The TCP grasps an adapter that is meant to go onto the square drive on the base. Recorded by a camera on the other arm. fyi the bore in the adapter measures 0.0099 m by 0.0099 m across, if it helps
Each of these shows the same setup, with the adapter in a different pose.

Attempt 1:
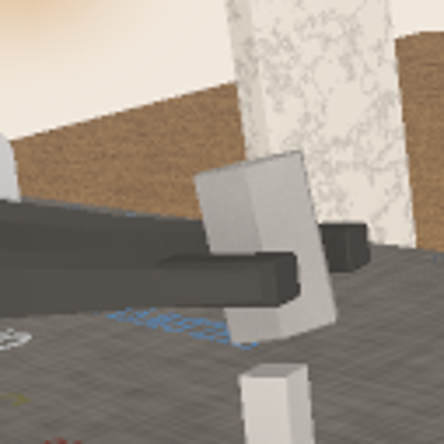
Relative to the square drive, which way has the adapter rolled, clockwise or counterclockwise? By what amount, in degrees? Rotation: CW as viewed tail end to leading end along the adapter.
5° clockwise
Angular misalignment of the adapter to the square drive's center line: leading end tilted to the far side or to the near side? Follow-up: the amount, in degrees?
3° to the near side
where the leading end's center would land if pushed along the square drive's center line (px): (289, 370)
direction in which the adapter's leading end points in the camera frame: [0.23, 0.95, 0.21]

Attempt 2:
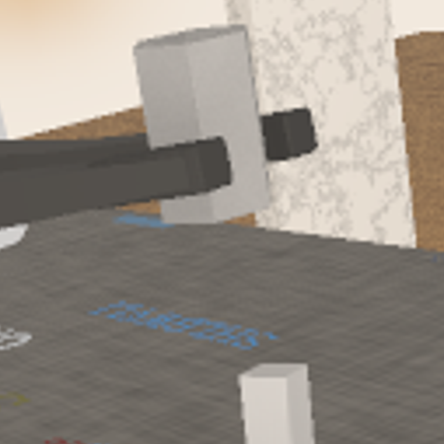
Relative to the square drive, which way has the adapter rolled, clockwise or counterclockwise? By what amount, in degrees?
4° clockwise
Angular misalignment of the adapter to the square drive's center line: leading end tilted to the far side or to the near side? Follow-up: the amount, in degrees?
5° to the far side
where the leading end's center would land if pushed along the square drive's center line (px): (236, 376)
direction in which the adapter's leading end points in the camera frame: [0.16, 0.93, 0.34]

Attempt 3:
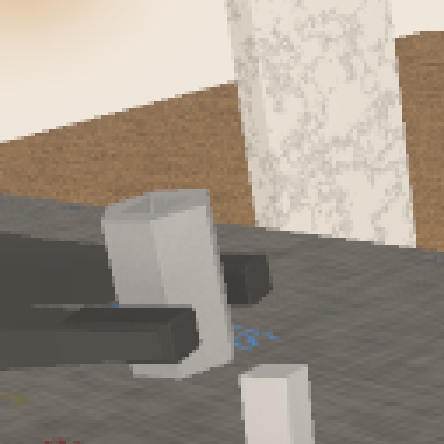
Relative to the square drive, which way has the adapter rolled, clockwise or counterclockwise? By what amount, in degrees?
4° clockwise
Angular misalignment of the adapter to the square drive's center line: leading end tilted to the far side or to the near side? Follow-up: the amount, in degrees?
7° to the far side
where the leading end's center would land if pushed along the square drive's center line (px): (185, 366)
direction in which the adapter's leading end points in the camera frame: [0.17, 0.91, 0.38]

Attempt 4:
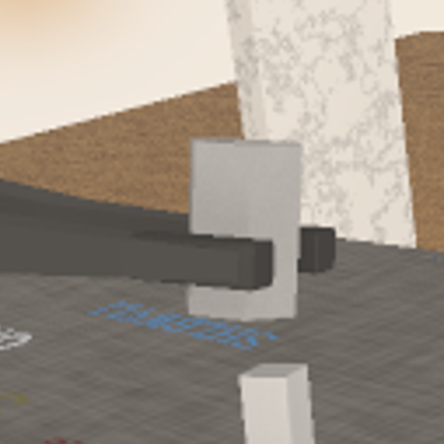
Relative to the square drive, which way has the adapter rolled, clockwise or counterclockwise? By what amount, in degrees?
4° counterclockwise
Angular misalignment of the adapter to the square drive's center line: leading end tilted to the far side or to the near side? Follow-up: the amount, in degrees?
3° to the near side
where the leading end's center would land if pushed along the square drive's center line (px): (245, 373)
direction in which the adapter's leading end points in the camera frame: [-0.03, 0.97, 0.23]

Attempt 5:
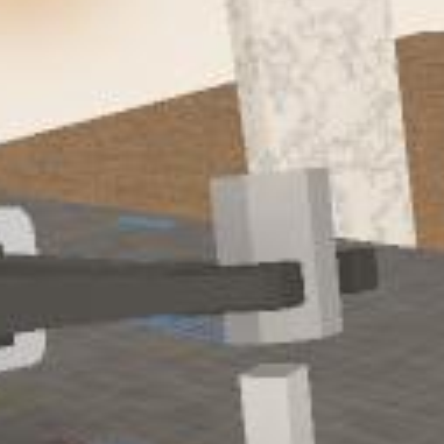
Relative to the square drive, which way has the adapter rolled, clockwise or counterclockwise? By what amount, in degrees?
24° clockwise
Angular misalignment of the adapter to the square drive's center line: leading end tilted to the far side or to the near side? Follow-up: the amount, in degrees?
8° to the near side
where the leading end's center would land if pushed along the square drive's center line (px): (287, 363)
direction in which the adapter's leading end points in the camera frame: [0.10, 0.99, 0.14]
